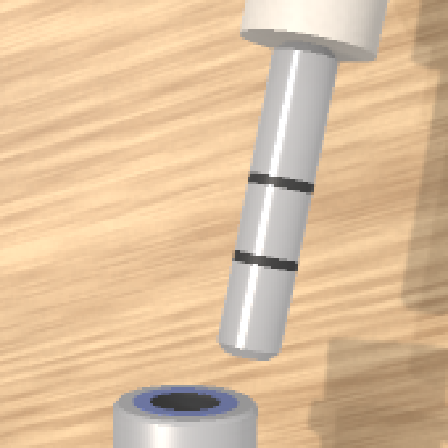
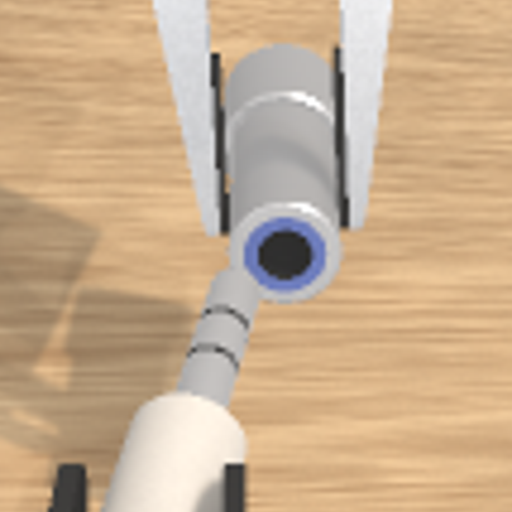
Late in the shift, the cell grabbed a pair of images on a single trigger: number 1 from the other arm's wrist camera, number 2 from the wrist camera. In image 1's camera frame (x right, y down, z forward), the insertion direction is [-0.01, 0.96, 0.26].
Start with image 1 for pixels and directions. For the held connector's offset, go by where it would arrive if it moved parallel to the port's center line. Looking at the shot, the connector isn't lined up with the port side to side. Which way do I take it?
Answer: Left
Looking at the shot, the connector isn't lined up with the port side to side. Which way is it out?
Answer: Right
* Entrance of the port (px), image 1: (185, 401)
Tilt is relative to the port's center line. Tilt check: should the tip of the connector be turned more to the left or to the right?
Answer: right
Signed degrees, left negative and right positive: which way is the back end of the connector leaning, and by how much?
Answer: +9.8°
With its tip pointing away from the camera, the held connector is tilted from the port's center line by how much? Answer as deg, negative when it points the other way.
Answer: -6.6
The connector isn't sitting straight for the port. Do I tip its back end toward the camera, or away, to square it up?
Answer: Toward
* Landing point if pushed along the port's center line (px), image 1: (245, 397)
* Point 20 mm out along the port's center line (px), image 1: (187, 195)
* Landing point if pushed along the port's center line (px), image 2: (237, 269)
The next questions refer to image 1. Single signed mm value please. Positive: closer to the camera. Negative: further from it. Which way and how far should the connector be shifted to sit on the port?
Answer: 1.9
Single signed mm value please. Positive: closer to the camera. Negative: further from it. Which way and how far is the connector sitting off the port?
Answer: -1.9
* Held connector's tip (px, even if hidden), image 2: (237, 285)
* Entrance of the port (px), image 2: (285, 255)
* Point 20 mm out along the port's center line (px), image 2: (286, 335)
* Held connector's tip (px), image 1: (246, 356)
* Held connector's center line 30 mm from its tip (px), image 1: (307, 46)
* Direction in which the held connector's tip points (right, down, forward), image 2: [0.17, -0.57, 0.80]
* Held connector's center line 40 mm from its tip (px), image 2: (169, 500)
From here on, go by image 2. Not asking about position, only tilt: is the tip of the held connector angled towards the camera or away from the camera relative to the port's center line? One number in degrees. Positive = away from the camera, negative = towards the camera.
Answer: -6.8
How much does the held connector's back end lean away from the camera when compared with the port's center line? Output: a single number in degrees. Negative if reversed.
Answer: 6.8
